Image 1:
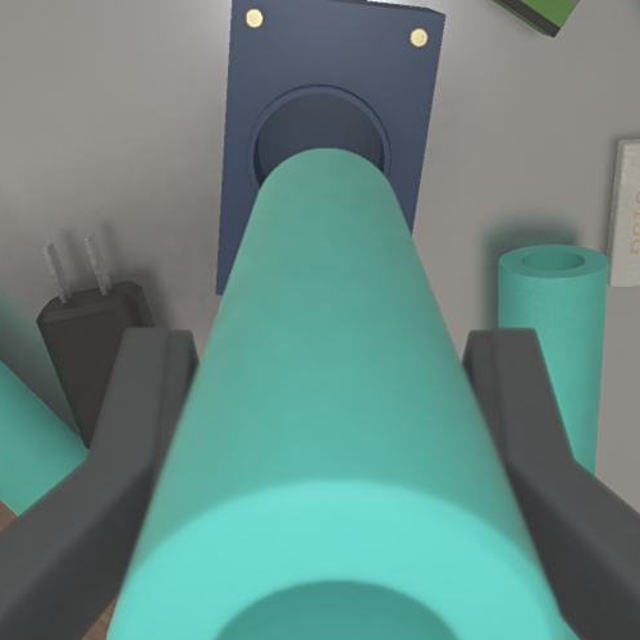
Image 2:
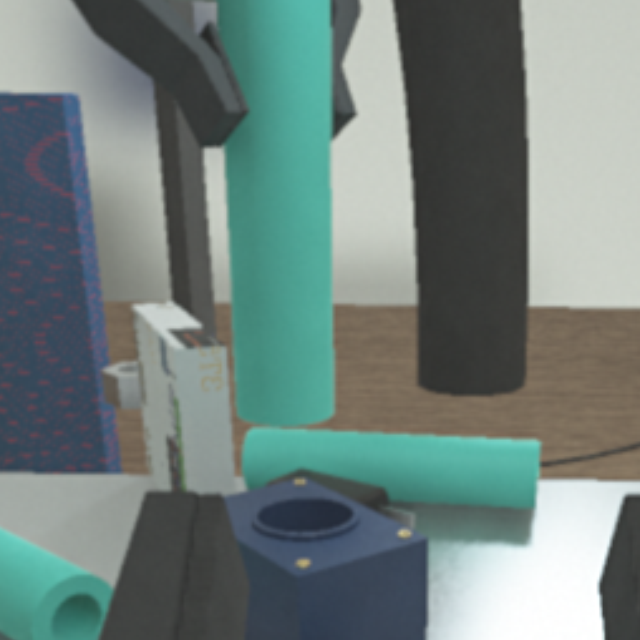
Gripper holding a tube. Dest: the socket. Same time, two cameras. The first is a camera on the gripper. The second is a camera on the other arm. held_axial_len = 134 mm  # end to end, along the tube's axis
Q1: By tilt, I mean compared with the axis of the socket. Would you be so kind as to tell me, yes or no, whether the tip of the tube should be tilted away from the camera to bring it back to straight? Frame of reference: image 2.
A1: No
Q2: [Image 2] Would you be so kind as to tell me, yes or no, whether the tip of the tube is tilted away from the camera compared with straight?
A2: Yes
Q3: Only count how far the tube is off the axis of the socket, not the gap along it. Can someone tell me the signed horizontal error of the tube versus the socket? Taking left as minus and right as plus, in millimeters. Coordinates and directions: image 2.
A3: -5.1 mm
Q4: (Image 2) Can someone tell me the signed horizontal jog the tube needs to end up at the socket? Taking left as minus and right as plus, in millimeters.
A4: +5.1 mm
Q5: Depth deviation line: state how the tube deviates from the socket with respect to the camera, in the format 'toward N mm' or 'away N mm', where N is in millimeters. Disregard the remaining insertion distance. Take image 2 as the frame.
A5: away 3.5 mm
